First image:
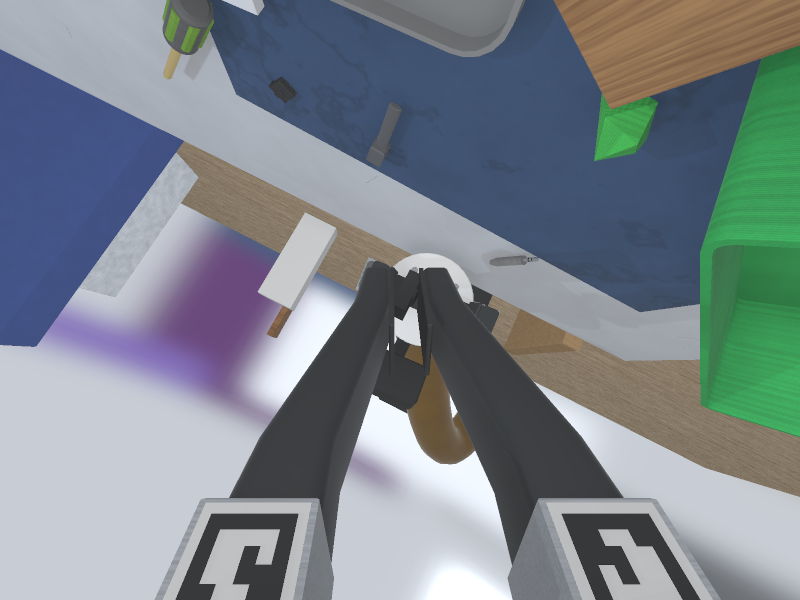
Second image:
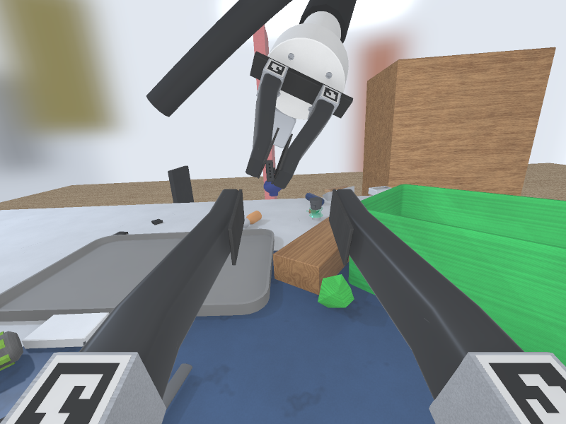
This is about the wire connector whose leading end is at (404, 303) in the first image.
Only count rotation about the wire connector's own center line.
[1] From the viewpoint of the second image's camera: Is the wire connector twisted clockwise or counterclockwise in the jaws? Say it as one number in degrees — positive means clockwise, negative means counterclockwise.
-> -26
